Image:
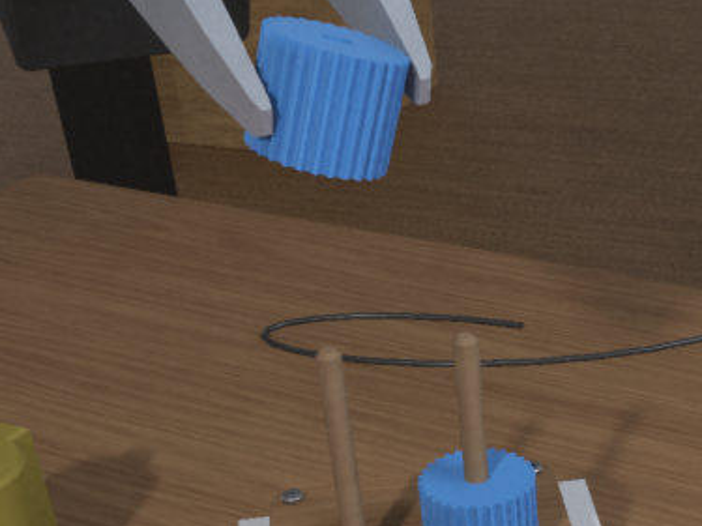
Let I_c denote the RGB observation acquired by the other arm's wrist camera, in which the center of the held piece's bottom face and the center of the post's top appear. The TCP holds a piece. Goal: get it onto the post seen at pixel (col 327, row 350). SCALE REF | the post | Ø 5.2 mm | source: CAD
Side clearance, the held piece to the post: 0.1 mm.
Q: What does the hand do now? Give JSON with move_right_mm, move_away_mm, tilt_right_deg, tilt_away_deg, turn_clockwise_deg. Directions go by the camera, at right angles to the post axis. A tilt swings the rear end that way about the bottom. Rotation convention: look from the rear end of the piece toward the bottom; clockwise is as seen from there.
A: {"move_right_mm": -3.0, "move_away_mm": 10.7, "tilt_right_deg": -18, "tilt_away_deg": -3, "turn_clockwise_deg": 0}
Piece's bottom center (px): x=316, y=154
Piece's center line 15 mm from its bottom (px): x=332, y=67
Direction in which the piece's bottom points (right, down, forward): [-0.25, 0.84, 0.48]
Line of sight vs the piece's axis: 75°
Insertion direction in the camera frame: [0.05, 0.81, 0.58]
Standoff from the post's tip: 42.4 mm
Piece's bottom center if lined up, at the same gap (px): x=296, y=137
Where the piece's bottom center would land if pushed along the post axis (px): x=346, y=373
